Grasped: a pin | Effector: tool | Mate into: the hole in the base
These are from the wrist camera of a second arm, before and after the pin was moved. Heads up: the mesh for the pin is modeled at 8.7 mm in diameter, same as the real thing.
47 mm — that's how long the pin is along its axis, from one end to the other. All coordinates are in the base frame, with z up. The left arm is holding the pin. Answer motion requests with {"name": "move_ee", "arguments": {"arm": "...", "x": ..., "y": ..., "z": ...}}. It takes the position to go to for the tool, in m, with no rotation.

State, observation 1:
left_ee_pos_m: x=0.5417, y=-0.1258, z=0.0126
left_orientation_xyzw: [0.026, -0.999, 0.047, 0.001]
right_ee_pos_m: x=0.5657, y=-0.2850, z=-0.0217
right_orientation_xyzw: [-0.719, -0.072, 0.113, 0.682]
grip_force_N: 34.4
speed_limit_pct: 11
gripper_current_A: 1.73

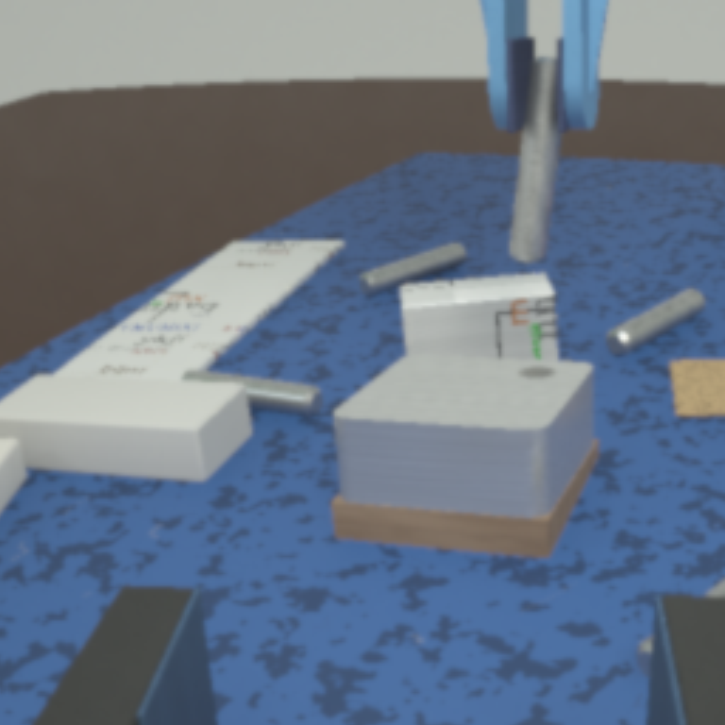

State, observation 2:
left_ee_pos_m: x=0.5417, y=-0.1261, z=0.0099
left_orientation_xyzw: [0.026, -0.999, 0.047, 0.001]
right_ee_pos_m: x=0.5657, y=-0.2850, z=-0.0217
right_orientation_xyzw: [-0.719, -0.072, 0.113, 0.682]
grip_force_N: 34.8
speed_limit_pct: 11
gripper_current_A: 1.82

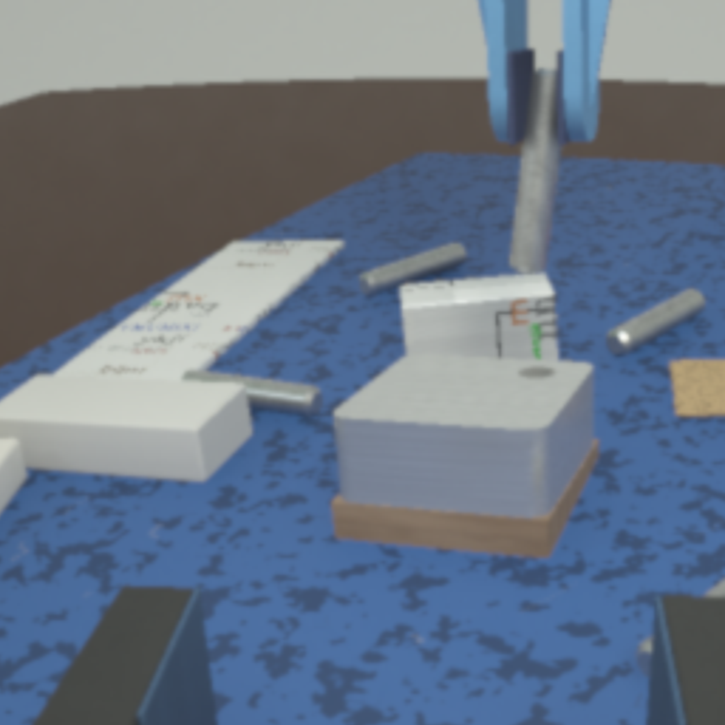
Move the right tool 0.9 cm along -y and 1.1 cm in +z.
{"name": "move_ee", "arguments": {"arm": "right", "x": 0.5657, "y": -0.2940, "z": -0.0107}}
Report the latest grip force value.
34.8 N
